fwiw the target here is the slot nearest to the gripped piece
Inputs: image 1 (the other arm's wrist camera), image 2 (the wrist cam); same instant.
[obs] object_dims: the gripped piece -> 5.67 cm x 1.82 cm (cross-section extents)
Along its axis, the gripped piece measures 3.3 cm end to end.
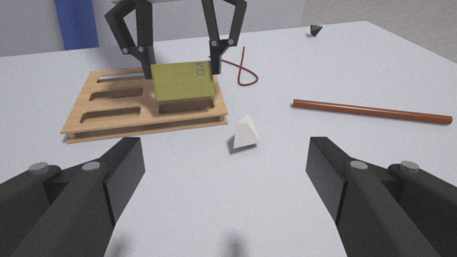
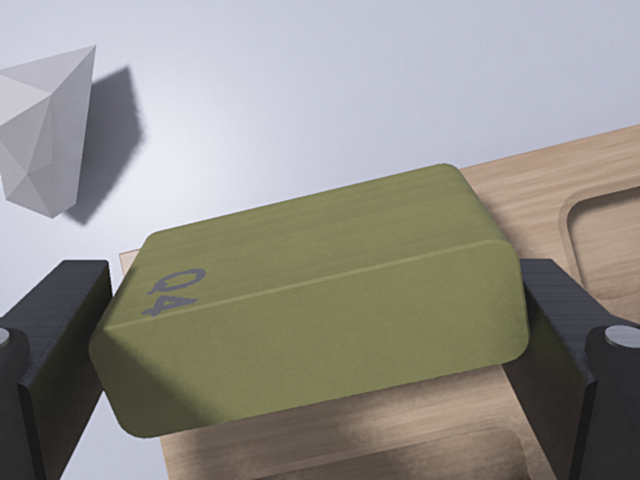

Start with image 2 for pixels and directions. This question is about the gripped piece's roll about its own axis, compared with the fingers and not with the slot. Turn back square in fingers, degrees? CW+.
+14°

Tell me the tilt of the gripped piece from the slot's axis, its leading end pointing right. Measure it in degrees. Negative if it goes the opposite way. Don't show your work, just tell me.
-5

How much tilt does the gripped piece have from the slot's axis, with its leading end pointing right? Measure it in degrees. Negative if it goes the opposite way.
-5

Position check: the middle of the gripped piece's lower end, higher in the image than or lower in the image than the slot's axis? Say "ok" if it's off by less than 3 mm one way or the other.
higher

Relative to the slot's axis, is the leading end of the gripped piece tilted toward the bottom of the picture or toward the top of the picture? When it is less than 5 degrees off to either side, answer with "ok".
up

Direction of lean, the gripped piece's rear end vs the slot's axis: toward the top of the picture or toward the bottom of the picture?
down

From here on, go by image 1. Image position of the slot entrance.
(186,105)

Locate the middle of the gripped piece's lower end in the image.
(185,97)

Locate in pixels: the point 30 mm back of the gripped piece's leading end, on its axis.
(182,66)

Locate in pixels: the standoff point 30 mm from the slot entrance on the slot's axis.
(182,80)

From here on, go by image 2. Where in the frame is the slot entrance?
(336,311)

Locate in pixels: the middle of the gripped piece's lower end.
(308,244)

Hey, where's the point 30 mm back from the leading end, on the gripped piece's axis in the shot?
(308,333)

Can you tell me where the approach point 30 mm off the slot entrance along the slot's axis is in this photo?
(325,324)

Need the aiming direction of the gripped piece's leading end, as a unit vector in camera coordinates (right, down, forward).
[-0.01, -0.39, 0.92]

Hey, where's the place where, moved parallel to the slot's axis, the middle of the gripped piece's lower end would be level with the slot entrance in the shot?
(317,247)

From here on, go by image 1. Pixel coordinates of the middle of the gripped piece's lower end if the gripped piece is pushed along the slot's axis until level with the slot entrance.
(187,112)
